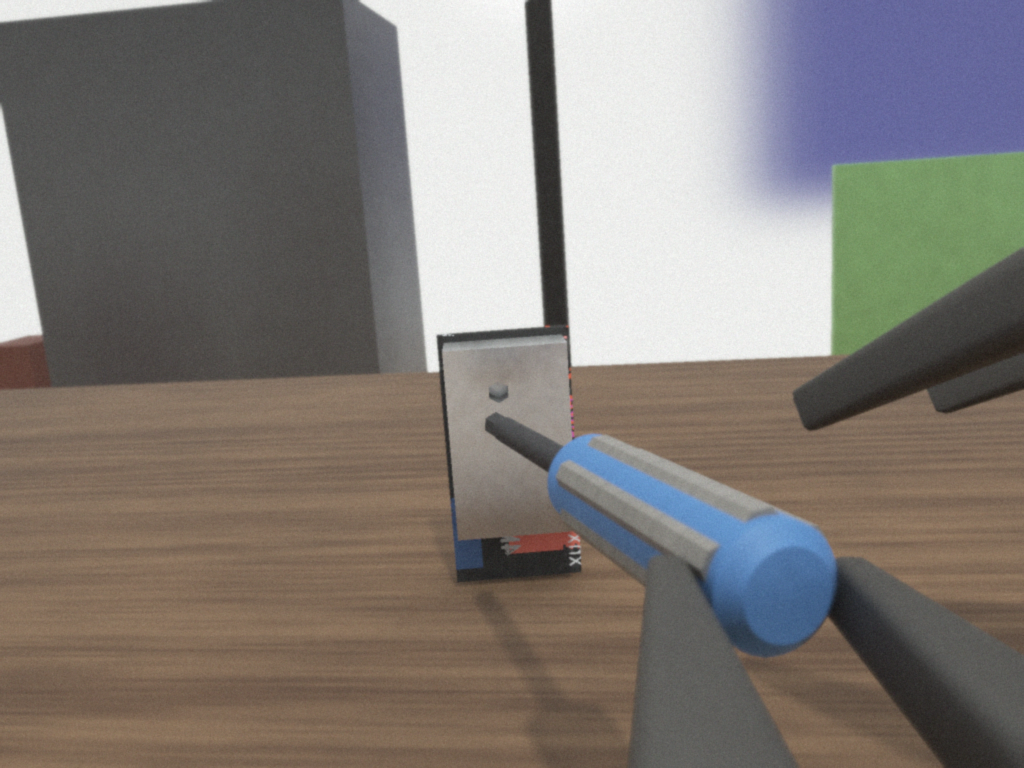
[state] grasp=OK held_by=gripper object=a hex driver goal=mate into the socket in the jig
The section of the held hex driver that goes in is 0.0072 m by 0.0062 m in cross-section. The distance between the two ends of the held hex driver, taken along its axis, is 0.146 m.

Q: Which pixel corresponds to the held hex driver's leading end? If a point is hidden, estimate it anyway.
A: (495, 423)
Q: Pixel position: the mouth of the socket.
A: (498, 392)
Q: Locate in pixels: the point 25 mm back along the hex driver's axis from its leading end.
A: (520, 438)
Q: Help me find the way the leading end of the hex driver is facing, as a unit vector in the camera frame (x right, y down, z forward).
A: [-0.29, -0.12, 0.95]
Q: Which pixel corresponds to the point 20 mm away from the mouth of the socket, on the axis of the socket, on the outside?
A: (500, 406)
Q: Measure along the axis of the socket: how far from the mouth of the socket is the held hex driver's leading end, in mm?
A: Unclear when looking along the axis: probably 26 to 57 mm. A look from the side would help.
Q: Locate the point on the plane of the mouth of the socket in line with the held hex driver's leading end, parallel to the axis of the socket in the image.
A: (492, 394)
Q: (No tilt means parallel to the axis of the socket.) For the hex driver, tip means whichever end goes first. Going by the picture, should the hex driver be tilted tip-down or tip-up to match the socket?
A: tip-up
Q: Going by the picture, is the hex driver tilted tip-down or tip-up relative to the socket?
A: tip-down
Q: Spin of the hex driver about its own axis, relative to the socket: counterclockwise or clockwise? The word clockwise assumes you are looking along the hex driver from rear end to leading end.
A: clockwise
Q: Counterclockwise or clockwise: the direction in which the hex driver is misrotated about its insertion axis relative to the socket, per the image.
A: clockwise
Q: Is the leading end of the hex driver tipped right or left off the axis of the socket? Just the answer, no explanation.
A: left
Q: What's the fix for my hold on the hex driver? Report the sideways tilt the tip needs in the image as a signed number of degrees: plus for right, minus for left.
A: 14°
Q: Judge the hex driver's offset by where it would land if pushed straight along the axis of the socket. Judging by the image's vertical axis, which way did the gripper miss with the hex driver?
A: Down
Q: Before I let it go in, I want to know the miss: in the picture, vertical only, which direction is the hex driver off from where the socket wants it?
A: Down
